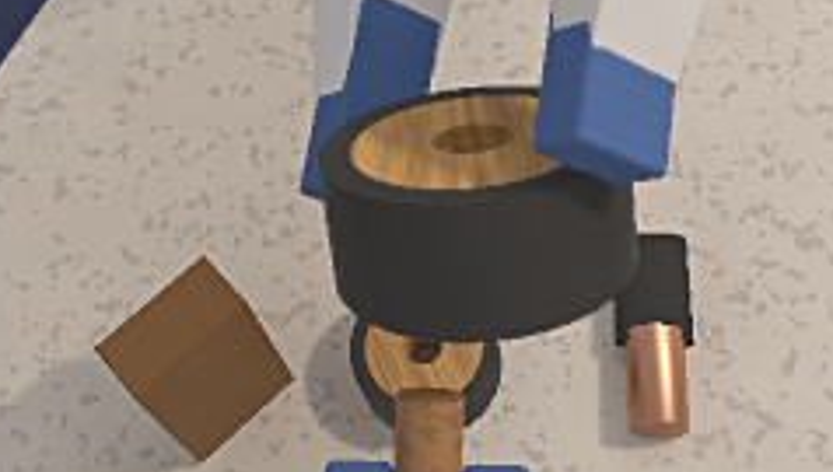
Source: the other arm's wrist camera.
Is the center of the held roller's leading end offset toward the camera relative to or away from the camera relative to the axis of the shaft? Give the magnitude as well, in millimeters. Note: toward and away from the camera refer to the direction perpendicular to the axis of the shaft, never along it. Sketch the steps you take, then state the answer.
Leading end at (486, 267), shaft at (429, 394)
Gap along the axis ≈ 15.6 mm
Pushed straight on, it lands at (482, 386)
Its miss has a component of 10.1 px away from the camera
Scale that way ≈ 1.79 px/mm
Offset = 10.1 / 1.79 = 5.6 mm
Answer: Away, 5.6 mm

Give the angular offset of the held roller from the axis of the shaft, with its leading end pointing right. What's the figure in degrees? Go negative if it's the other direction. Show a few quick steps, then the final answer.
Leading end at (486, 267)
10 mm back along its center line: (478, 198)
If it were straight, that would be at (488, 191)
The difference has a component of 9.8 px left
At about 7.65 px/mm, that's 9.8 / 7.65 = 1.3 mm
Its back end leans asin(1.3 / 10) = 7° that way, so its leading end points right
Answer: 7

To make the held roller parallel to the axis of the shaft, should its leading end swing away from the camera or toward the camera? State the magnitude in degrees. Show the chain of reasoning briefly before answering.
If it were straight, the held roller would be seen about 82° from end-on
It's seen about 63° from end-on
Its back end leans 82 - 63 = 19° toward the camera, so its leading end points away from the camera
Answer: Toward, 19°
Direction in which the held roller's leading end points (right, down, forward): [0.11, 0.95, 0.29]
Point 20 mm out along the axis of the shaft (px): (434, 236)
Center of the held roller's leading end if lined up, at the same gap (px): (433, 271)
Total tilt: 21°
